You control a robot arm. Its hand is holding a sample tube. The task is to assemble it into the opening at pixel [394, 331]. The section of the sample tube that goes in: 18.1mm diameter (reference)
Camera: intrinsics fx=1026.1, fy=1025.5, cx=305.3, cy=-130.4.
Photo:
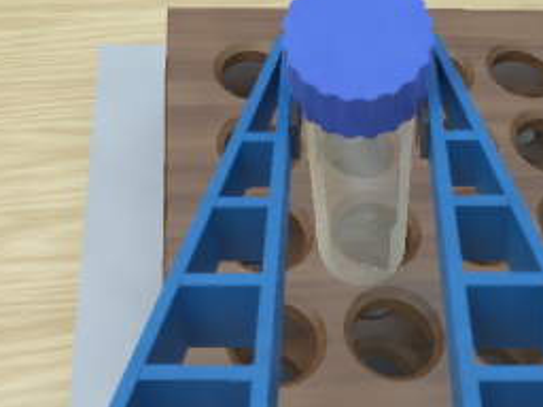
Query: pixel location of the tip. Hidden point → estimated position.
[361, 243]

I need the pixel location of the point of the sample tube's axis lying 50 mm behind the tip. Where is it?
[359, 135]

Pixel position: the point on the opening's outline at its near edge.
[385, 370]

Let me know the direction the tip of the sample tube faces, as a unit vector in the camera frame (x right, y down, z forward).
[0.05, 0.65, 0.76]

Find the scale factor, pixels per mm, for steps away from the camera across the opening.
4.1

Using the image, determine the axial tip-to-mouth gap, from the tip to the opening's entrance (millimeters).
26.5 mm

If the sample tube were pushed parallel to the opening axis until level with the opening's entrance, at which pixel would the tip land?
[345, 315]

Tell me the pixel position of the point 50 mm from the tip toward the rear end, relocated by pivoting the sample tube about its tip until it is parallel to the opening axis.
[399, 75]

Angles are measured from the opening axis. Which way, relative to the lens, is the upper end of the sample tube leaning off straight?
Toward the lens

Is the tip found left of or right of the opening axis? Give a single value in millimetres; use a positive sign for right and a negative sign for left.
-11.3

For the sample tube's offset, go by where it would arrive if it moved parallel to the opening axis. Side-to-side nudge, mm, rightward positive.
11.3 mm

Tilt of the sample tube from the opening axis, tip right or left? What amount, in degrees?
Right, 4 deg

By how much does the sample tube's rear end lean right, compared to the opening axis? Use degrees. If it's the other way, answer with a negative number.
-4

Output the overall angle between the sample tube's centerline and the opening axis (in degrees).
17 deg
